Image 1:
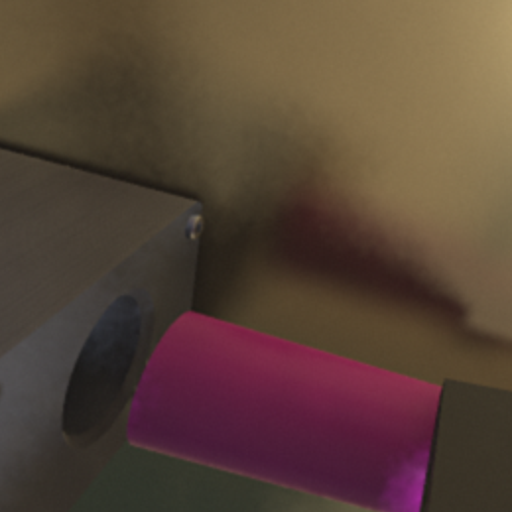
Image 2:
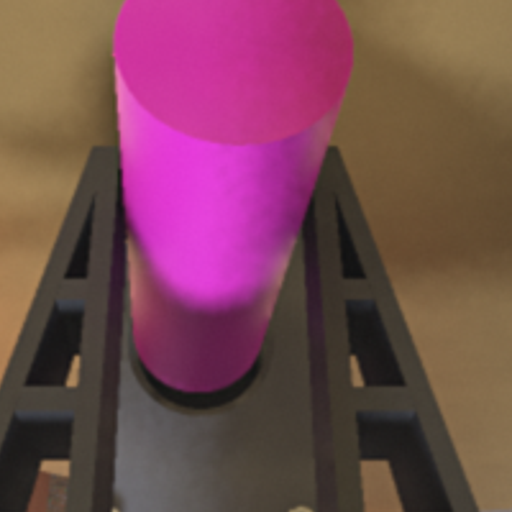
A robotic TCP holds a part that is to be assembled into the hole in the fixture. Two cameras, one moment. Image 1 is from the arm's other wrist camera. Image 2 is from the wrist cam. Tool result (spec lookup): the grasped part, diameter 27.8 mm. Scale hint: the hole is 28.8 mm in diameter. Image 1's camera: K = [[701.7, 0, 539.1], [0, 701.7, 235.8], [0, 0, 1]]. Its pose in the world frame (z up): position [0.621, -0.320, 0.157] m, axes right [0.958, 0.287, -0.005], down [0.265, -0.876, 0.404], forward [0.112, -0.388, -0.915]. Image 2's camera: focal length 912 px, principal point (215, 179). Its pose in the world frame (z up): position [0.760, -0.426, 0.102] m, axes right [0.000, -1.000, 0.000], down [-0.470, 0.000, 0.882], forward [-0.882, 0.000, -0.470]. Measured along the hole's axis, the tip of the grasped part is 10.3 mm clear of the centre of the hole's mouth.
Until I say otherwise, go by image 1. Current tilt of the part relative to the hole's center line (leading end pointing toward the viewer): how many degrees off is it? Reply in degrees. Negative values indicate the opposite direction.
+2

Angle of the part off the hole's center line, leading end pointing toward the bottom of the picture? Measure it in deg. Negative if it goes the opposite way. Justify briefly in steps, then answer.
Leading end at (165, 376)
50 mm back along its center line: (402, 445)
If it were straight, that would be at (406, 434)
The difference has a component of 11.5 px toward the bottom of the picture
At about 4.97 px/mm, that's 11.5 / 4.97 = 2.3 mm
Its tail end leans asin(2.3 / 50) = 3° that way, so its leading end points toward the top of the picture
Answer: -3
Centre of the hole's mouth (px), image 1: (113, 366)
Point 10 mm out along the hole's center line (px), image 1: (163, 378)
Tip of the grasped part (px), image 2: (198, 328)
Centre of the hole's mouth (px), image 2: (200, 343)
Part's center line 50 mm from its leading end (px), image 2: (210, 231)
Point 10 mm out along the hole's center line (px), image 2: (200, 328)
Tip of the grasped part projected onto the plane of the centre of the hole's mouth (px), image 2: (198, 342)
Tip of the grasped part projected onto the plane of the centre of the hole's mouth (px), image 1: (113, 364)
